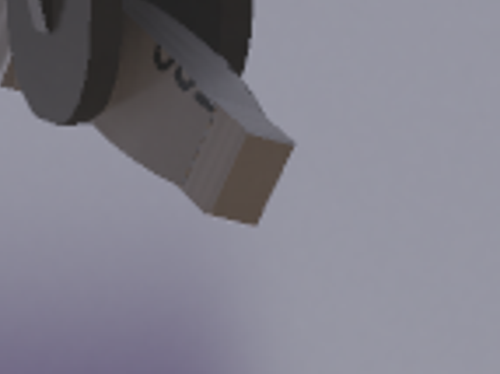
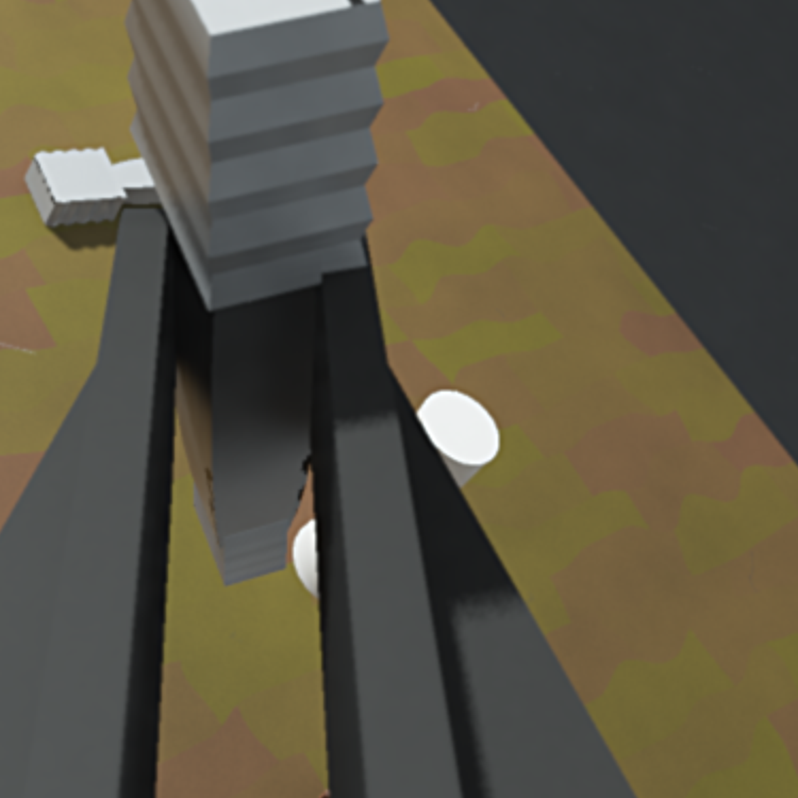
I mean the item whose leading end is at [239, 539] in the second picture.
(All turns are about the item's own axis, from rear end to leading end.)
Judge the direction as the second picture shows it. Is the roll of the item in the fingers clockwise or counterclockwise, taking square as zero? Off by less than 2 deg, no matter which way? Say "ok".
counterclockwise

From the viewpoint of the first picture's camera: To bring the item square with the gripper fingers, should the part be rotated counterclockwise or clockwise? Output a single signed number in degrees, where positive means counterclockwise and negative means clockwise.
19

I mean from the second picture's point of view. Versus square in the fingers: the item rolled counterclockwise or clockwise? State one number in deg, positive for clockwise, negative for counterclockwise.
-19
